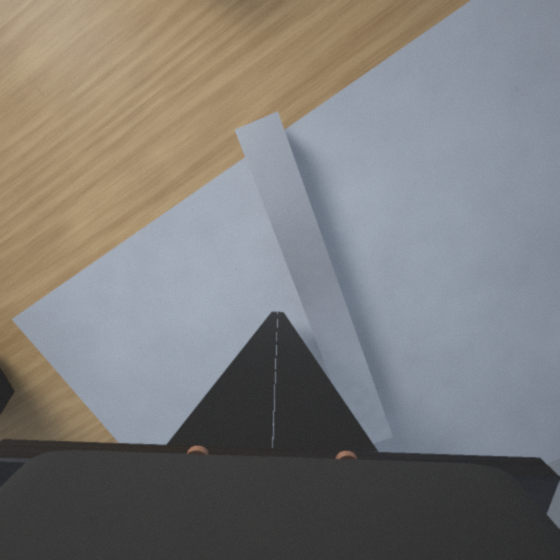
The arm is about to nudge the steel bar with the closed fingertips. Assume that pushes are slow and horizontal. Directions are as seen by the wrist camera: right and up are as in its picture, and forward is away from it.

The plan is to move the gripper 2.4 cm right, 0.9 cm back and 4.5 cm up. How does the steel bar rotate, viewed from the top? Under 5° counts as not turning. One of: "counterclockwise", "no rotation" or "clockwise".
clockwise

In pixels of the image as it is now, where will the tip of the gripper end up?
(315, 243)

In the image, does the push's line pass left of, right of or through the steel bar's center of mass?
Left of it

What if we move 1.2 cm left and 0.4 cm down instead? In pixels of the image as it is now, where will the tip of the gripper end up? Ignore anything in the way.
(259, 320)

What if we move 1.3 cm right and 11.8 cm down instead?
(297, 495)

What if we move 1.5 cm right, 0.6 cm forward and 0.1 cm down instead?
(300, 316)

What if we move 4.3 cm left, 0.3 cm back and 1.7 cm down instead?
(210, 341)
